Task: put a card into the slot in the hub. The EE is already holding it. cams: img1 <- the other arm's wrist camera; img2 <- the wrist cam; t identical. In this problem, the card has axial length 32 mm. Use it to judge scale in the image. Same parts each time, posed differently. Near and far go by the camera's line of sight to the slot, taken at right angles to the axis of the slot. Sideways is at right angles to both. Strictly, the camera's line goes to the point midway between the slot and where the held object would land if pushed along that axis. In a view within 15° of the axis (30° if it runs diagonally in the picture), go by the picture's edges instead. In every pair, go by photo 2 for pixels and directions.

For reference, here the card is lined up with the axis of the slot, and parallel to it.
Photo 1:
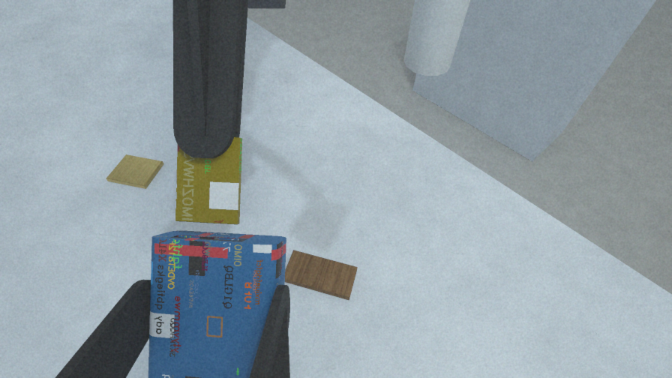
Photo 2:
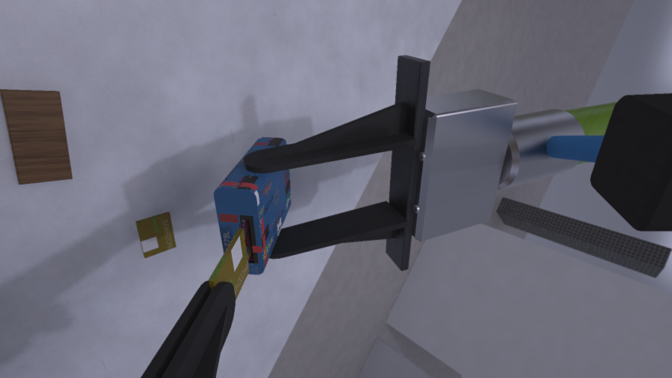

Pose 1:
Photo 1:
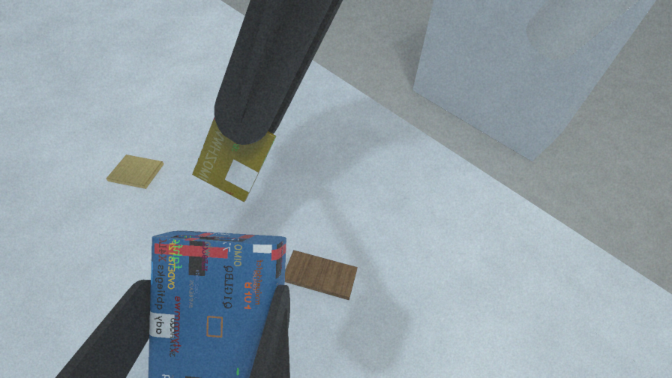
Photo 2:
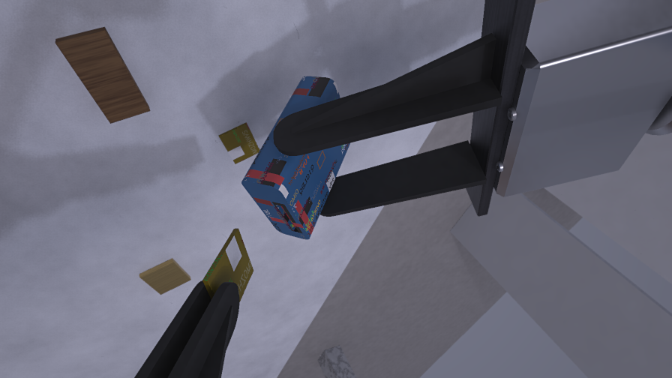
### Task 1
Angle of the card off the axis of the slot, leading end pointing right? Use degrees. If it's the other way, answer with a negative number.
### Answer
-1.2

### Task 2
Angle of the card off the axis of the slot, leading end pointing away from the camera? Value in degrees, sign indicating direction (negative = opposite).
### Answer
34.1

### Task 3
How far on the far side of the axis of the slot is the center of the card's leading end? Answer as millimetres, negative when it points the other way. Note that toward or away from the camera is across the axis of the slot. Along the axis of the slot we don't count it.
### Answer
10

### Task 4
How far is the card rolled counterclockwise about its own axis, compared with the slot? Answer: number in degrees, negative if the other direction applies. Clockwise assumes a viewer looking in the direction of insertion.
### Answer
4.4

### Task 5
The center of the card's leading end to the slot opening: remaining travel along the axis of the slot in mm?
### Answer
18 mm

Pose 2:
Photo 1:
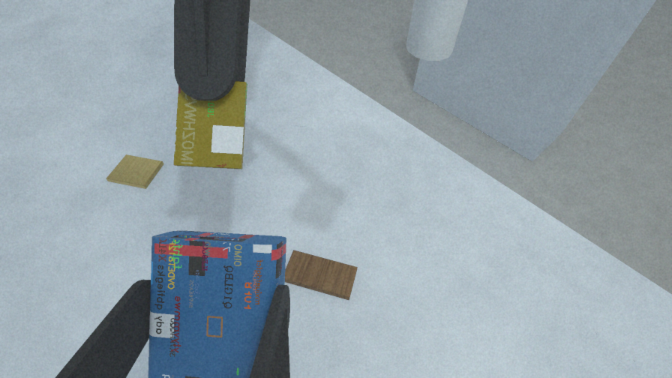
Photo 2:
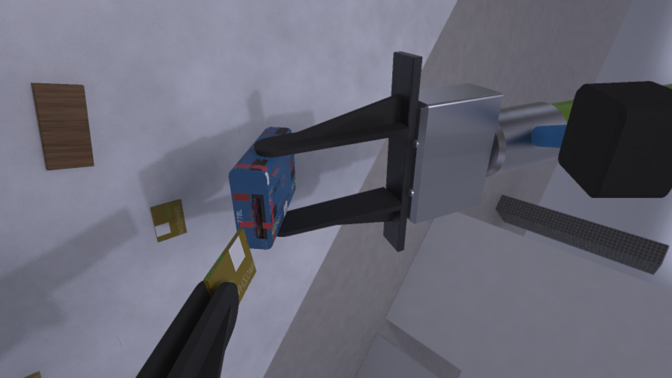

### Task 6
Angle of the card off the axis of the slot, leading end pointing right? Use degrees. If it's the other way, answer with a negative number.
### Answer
3.3

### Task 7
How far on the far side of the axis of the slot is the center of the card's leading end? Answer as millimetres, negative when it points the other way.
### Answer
-2

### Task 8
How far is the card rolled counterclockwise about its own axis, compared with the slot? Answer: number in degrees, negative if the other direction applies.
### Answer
8.5

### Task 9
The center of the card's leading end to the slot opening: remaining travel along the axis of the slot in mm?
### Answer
26 mm
